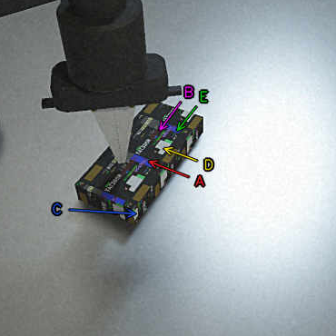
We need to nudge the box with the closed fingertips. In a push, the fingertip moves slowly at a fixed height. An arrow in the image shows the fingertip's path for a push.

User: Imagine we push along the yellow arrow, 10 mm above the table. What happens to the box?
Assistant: It slides, and turns counterclockwise by about 20° (seen from above).
